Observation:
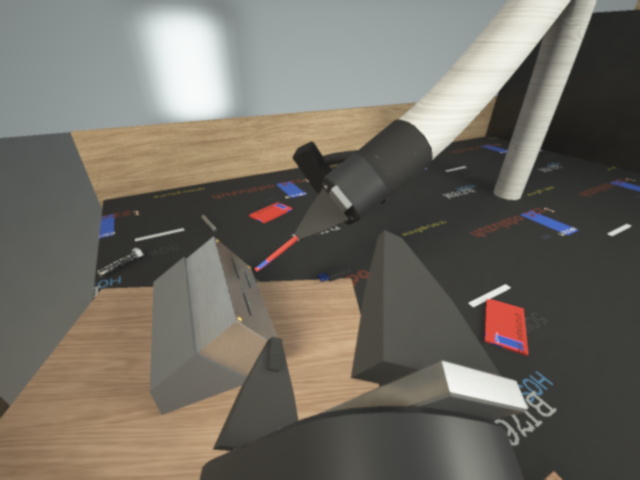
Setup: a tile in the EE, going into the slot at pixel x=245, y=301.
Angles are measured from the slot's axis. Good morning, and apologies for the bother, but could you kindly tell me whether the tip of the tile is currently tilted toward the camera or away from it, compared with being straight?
Away

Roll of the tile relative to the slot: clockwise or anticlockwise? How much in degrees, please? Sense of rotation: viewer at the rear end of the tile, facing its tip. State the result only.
38.9° clockwise

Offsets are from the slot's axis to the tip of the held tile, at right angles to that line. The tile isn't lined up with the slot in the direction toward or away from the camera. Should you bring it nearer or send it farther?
Nearer

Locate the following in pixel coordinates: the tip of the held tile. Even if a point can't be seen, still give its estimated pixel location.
(261,266)

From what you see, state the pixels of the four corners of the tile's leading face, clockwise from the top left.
(254,268), (265,262), (266,264), (256,271)

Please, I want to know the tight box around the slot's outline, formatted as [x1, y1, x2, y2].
[240, 287, 252, 316]

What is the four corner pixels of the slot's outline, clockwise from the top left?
(240,287), (242,289), (252,316), (249,314)

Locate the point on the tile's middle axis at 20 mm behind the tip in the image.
(275,254)

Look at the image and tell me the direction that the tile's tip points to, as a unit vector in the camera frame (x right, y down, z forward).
[-0.78, 0.62, 0.09]

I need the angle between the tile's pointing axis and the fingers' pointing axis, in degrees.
7.7

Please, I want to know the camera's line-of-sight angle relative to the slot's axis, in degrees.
72.1

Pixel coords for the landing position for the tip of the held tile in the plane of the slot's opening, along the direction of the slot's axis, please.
(239,285)

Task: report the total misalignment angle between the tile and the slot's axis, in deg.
5.1
